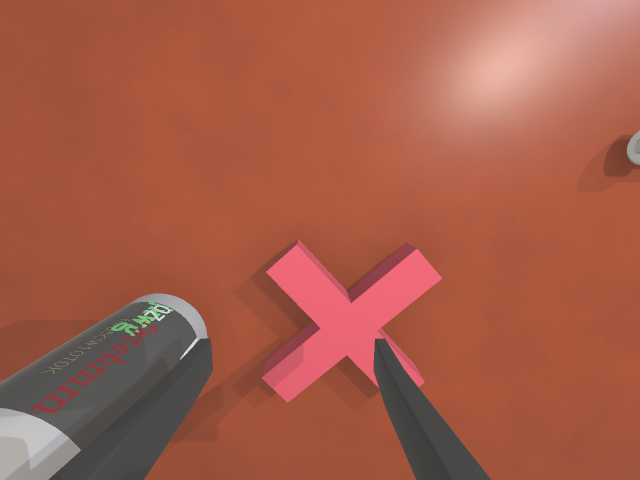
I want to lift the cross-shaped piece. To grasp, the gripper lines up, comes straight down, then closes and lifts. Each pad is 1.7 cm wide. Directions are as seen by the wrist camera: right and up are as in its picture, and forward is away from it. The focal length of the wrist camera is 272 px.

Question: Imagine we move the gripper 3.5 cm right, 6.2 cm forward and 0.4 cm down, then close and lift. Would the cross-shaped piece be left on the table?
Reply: No
